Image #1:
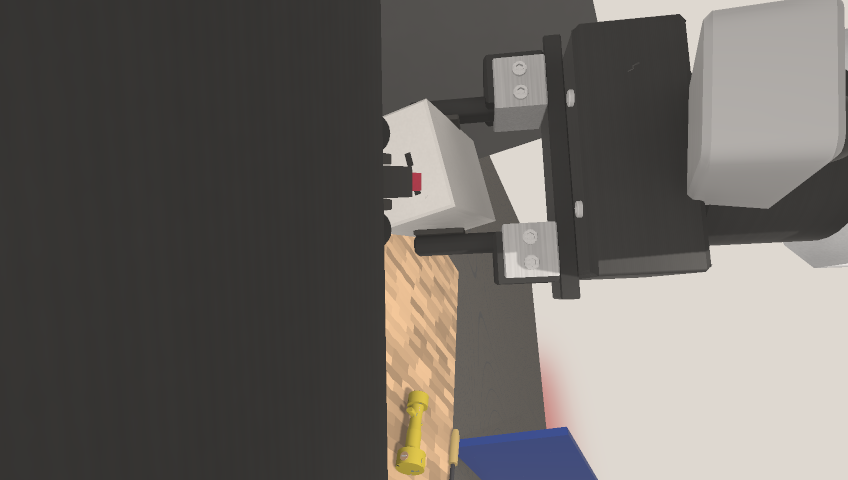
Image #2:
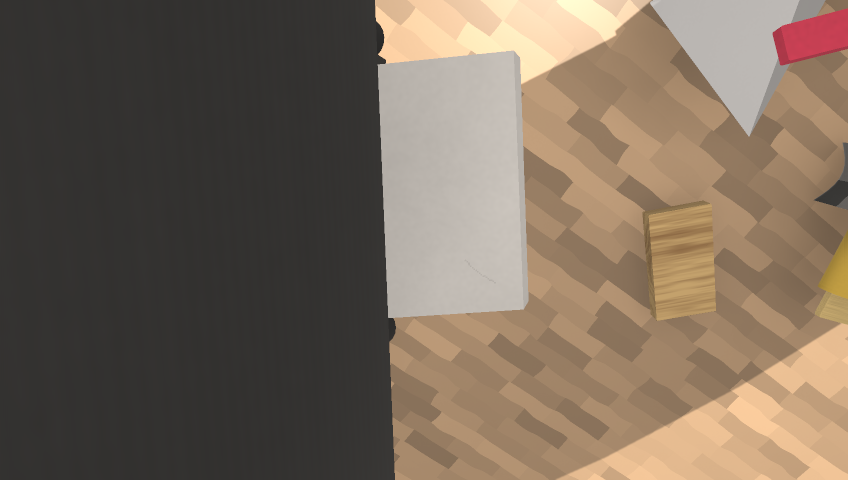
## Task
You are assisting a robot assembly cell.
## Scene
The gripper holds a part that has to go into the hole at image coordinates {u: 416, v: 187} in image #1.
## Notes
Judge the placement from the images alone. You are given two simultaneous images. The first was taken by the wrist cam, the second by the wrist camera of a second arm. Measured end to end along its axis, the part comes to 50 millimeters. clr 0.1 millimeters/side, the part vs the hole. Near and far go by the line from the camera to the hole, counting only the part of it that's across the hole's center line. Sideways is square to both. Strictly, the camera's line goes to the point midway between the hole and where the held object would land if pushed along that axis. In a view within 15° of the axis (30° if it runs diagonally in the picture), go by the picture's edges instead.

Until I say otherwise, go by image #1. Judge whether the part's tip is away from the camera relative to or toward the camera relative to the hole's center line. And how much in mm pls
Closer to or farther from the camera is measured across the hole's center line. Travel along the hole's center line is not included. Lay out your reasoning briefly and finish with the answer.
Image #1: leading end at (418, 181), hole at (416, 187)
Image #2: leading end at (780, 46), hole at (513, 119)
Let g be the gap along the axis, d the offset away from image #1's camera, and s the offset downward in image #1
s ≈ -1.6 mm
In image #1 it looks 0.1 mm out along the axis: 0.39 g + 0.92 d + 0.01 s = 0.1
In image #2 it looks 29.9 mm out along the axis: 0.99 g - 0.1 d - 0.06 s = 29.9
Solving: g = 28.9 mm, d = -12.1 mm
=> Toward, 12.1 mm

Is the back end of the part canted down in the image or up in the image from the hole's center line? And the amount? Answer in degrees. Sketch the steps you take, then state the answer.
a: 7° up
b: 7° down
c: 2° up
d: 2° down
Leading end at (418, 181)
10 mm back along its center line: (402, 181)
If it were straight, that would be at (401, 174)
The difference has a component of 6.0 px down in the image
At about 4.79 px/mm, that's 6.0 / 4.79 = 1.3 mm
Its back end leans asin(1.3 / 10) = 7° that way, so its leading end points up in the image
=> b

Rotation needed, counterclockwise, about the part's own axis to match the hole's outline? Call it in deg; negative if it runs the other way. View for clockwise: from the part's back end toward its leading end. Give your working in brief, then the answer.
Across its leading end, its midline runs from (418, 173) to (418, 190)
Matched to the hole, that would run from (415, 173) to (420, 190)
So it's rolled about 18° clockwise
=> 18

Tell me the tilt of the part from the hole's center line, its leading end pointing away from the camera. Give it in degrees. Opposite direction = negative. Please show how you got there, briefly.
Leading end at (418, 181)
10 mm back along its center line: (402, 181)
If it were straight, that would be at (401, 174)
The difference has a component of 4.1 px toward the camera
At about 4.34 px/mm, that's 4.1 / 4.34 = 0.9 mm
Its back end leans asin(0.9 / 10) = 5° that way, so its leading end points away from the camera
=> 5

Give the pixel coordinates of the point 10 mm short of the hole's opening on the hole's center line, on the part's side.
(403, 182)

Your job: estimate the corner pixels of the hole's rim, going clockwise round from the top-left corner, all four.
(411, 182), (417, 179), (421, 193), (415, 195)

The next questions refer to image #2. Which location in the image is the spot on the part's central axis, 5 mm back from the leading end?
(827, 34)

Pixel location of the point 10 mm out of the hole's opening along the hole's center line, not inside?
(586, 113)

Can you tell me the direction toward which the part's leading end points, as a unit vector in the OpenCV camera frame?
[-0.97, 0.23, 0.12]

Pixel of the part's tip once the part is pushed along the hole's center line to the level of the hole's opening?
(522, 72)

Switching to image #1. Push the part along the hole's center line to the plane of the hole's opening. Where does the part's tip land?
(454, 197)
